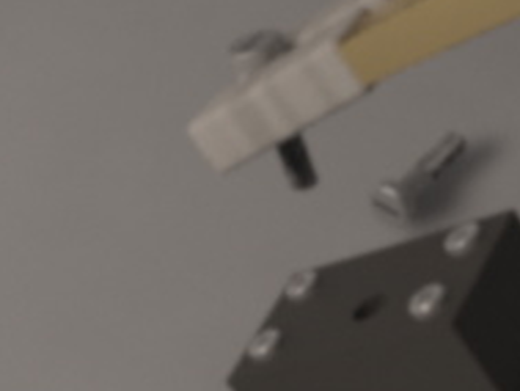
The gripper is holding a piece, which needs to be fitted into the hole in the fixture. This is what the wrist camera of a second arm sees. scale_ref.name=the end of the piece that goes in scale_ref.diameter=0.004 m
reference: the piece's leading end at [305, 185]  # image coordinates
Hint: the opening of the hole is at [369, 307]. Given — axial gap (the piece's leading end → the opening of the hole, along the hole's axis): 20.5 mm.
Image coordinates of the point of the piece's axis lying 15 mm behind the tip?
[267, 83]
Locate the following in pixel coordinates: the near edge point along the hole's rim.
[374, 314]
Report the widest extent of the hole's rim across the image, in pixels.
40
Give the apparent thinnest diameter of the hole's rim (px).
16
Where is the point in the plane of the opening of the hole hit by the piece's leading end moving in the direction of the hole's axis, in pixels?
[388, 301]
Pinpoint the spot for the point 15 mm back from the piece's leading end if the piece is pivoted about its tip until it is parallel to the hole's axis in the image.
[241, 96]
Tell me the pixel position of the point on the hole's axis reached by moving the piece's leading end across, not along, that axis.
[286, 192]
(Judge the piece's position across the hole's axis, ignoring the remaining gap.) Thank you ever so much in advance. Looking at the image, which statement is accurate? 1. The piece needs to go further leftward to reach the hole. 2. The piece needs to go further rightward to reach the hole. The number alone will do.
1
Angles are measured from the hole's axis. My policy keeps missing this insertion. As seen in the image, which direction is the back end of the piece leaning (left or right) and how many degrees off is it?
Right, 14 degrees
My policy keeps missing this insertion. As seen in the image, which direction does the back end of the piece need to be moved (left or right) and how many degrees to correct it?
Left, 14 degrees
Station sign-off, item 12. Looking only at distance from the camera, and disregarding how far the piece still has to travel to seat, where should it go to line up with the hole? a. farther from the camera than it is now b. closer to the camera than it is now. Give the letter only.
a
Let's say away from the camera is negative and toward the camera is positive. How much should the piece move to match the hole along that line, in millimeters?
-2 mm
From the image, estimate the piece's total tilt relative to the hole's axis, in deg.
15
